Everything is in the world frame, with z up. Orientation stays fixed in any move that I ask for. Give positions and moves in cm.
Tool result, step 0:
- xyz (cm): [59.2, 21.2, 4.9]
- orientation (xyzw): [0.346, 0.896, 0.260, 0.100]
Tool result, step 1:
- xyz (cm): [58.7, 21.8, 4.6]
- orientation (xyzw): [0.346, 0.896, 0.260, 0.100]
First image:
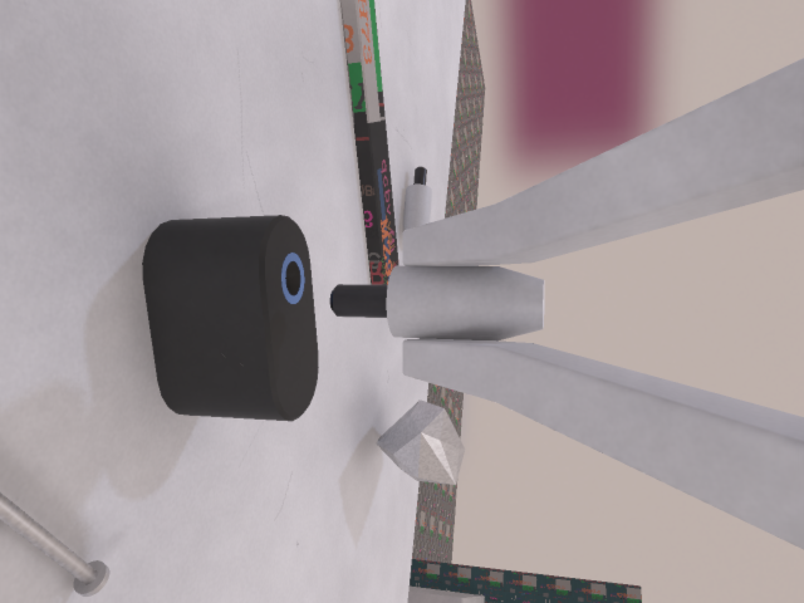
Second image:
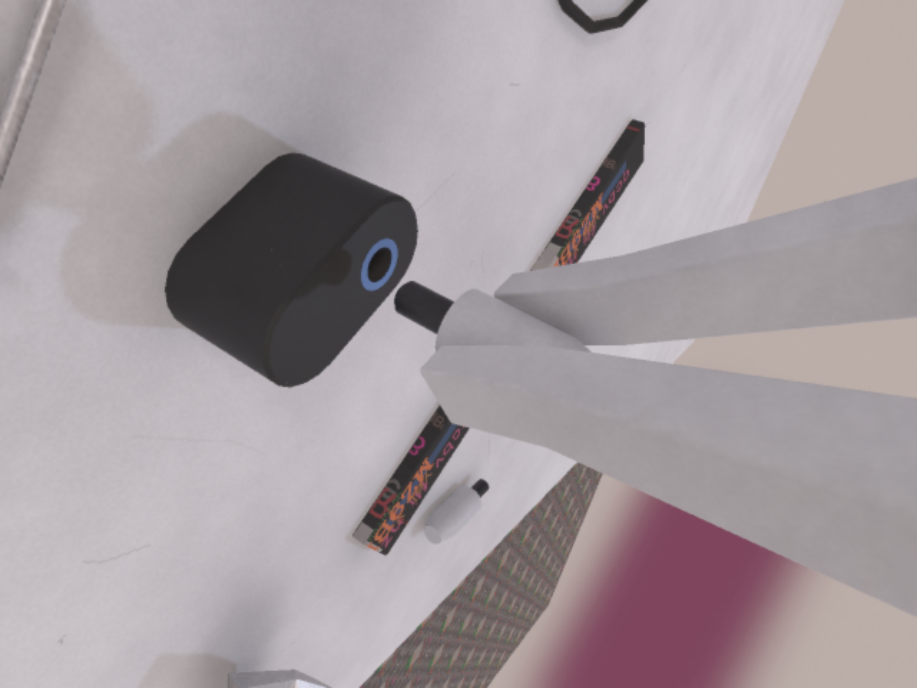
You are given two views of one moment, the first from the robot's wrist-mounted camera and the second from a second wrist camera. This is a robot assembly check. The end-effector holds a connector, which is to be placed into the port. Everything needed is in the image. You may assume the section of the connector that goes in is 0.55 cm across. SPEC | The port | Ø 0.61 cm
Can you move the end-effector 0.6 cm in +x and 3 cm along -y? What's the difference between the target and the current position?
[0.6, -3.0, 0.0]
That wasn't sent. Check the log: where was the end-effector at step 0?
[59.2, 21.2, 4.9]
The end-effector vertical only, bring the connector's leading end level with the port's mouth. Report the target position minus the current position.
[0.0, 0.0, -0.8]
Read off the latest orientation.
[0.346, 0.896, 0.260, 0.100]
